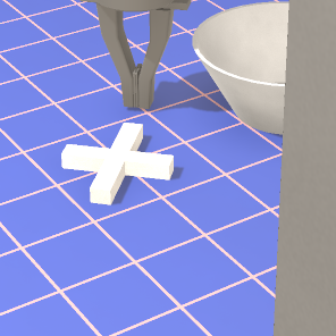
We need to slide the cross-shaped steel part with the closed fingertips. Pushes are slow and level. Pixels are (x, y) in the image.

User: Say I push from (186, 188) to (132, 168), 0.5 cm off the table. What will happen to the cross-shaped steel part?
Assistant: It slides, and turns counterclockwise by about 5° (seen from above).
